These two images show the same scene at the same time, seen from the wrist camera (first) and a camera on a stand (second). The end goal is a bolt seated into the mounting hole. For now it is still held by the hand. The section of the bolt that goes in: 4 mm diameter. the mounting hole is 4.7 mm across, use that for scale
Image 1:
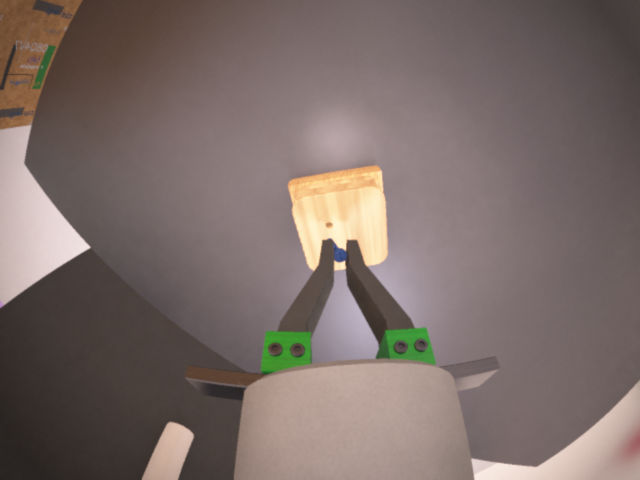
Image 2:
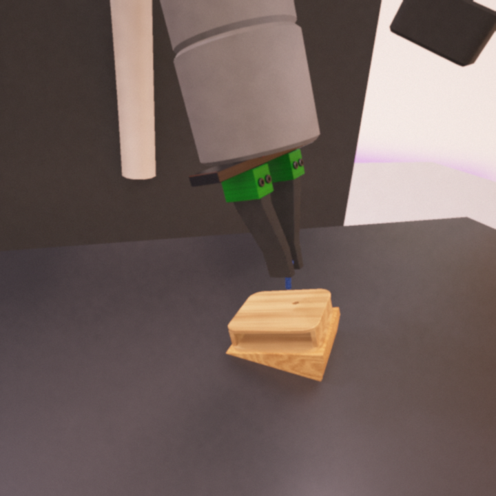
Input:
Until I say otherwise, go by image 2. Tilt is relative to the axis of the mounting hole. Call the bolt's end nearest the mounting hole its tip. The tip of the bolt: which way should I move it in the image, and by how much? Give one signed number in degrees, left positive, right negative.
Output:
-7°

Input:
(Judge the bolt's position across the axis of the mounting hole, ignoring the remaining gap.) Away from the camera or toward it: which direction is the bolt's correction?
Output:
Toward the camera.

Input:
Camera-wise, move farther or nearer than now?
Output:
Nearer

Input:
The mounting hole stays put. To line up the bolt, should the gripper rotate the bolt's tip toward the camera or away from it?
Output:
Rotate the tip 20° toward the camera.

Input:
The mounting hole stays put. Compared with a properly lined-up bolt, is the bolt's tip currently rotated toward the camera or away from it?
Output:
The tip is rotated 20° away from the camera.

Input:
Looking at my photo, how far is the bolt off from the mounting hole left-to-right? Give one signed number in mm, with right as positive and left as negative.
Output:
-3 mm

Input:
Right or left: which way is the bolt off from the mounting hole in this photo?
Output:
It's off to the left.

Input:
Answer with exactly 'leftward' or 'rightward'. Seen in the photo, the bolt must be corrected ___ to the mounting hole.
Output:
rightward
